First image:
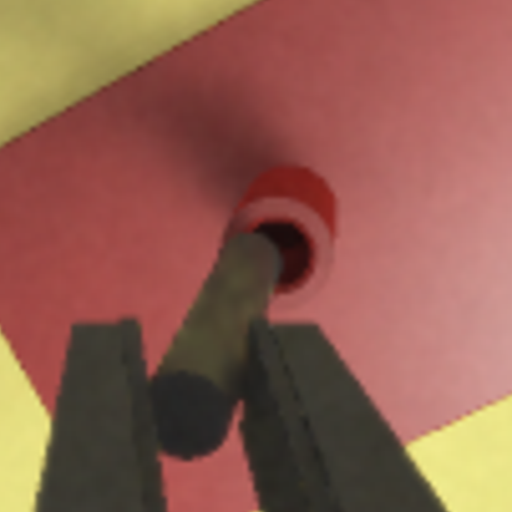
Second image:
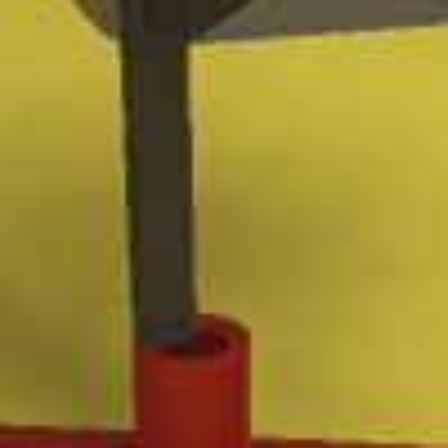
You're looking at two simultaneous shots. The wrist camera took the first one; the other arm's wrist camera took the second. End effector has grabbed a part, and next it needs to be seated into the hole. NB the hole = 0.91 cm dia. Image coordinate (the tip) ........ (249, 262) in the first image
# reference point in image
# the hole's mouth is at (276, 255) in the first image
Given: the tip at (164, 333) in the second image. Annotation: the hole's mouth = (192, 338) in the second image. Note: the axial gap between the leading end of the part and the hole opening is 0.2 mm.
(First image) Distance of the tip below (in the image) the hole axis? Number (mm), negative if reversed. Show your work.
Tip at (249, 262), hole at (276, 255)
Gap along the axis ≈ 0.2 mm
Pushed straight in, it lands at (250, 262)
Its miss has a component of 9.0 px down in the image
Scale that way ≈ 7.42 px/mm
Offset = 9.0 / 7.42 = 1.2 mm
Answer: 1.2

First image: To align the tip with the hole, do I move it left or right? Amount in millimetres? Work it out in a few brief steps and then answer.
Tip at (249, 262), hole at (276, 255)
Gap along the axis ≈ 0.2 mm
Pushed straight in, it lands at (250, 262)
Its miss has a component of 25.8 px left
Scale that way ≈ 7.54 px/mm
Offset = 25.8 / 7.54 = 3.4 mm
Answer: right, 3.4 mm
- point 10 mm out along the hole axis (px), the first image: (270, 271)
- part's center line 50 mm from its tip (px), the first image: (197, 384)
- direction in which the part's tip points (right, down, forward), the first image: [0.26, -0.24, 0.94]
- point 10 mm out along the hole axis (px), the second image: (191, 269)
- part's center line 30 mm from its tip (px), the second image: (157, 117)
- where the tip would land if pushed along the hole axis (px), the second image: (164, 334)

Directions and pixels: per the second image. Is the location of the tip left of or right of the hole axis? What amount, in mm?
left, 3.5 mm

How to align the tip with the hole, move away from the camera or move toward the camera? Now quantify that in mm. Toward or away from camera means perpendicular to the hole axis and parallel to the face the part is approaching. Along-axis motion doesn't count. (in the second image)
toward, 1.1 mm

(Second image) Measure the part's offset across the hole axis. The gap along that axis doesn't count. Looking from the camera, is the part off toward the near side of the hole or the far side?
Far side
